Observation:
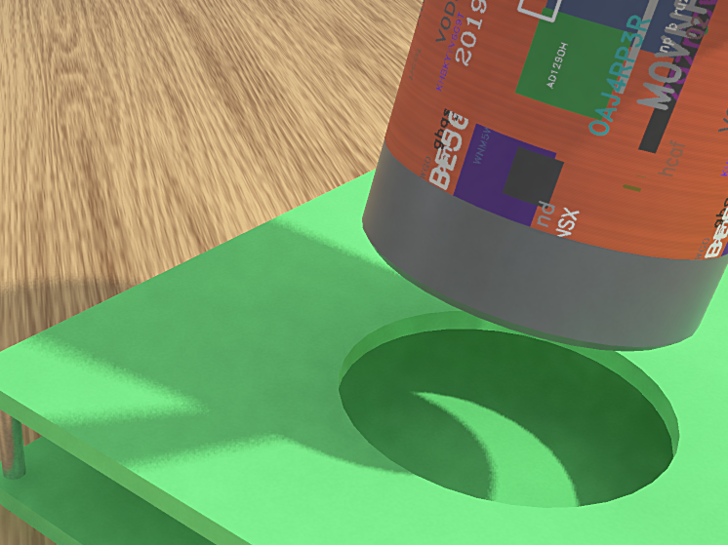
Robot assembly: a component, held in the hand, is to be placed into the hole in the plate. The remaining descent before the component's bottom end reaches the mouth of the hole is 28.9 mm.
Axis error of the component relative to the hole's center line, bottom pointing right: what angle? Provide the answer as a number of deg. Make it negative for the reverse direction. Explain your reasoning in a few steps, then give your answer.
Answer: Bottom at [524, 271]
30 mm back along its center line: [579, 120]
If it were straight, that would be at [555, 121]
The difference has a component of 23.5 px right
At about 5.79 px/mm, that's 23.5 / 5.79 = 4.1 mm
Its top leans asin(4.1 / 30) = 8° that way, so its bottom points left
So: -8
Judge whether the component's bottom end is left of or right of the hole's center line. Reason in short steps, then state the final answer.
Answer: Bottom at [524, 271], hole at [505, 396]
Gap along the axis ≈ 28.9 mm
Pushed straight in, it lands at [498, 394]
Its miss has a component of 6.9 px left
Scale that way ≈ 4.97 px/mm
Offset = 6.9 / 4.97 = 1.4 mm
So: left
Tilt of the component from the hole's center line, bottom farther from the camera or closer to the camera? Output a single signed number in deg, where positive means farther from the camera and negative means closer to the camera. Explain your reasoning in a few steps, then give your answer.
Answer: If it were straight, the component would be seen about 63° from end-on
It's seen about 71° from end-on
Its top leans 71 - 63 = 8° farther from the camera, so its bottom points closer to the camera
So: -8
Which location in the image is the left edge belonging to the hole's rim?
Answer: [343, 362]
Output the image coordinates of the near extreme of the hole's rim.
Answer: [484, 499]
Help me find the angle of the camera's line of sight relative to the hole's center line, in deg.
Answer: 57°
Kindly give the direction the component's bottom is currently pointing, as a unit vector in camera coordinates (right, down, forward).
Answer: [-0.22, 0.87, 0.45]
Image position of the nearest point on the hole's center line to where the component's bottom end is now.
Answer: [531, 273]
